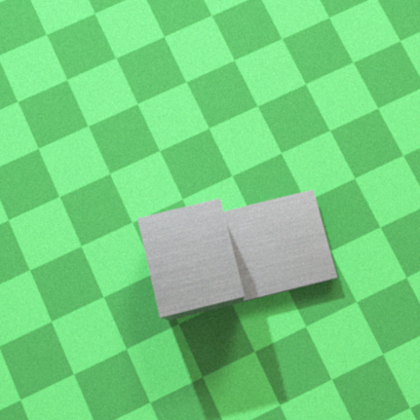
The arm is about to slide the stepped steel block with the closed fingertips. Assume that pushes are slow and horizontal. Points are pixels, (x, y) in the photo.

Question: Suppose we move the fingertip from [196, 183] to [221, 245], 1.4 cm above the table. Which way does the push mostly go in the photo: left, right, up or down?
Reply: down

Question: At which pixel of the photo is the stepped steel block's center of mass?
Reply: [211, 258]

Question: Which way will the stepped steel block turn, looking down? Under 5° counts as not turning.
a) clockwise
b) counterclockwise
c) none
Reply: a
